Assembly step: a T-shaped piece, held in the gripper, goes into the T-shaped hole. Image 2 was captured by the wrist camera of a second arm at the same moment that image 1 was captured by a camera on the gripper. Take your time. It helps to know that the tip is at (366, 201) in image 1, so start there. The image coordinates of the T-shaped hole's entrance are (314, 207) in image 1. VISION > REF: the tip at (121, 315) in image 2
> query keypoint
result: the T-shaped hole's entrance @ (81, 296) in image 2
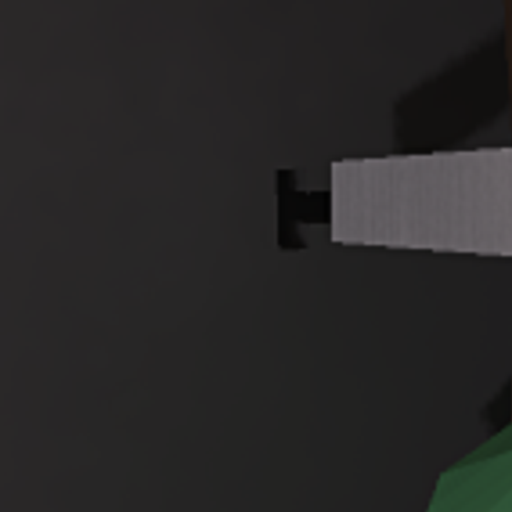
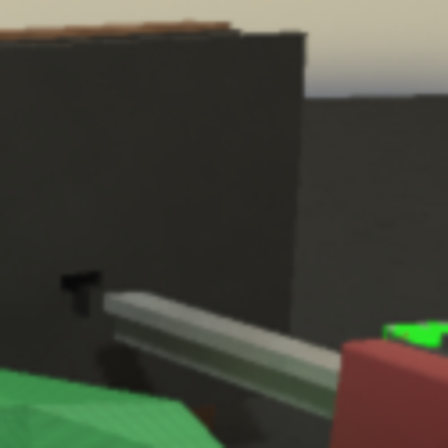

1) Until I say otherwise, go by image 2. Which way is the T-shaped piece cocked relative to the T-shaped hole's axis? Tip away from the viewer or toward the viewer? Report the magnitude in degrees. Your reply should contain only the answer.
toward, 4°
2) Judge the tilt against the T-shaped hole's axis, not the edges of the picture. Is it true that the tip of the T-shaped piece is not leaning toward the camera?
No
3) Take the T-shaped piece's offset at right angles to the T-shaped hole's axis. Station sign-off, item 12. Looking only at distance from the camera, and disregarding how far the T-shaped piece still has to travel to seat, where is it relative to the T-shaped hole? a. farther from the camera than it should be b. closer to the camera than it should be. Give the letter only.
a
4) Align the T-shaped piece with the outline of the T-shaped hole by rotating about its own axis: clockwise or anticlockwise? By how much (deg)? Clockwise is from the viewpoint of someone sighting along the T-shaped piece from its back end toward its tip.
anticlockwise, 4°
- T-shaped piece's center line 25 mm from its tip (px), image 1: (473, 201)
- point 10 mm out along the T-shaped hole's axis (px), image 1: (347, 214)
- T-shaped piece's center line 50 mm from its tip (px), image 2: (311, 380)
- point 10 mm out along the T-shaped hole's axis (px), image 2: (108, 307)
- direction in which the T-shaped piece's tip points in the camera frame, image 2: [-0.47, -0.25, 0.85]
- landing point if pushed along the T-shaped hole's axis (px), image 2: (88, 302)
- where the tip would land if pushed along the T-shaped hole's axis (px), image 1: (324, 194)
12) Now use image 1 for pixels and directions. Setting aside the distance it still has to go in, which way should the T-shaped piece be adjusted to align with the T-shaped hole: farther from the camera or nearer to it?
Nearer
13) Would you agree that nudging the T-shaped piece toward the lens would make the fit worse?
No
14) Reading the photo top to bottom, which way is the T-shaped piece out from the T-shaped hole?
Toward the top
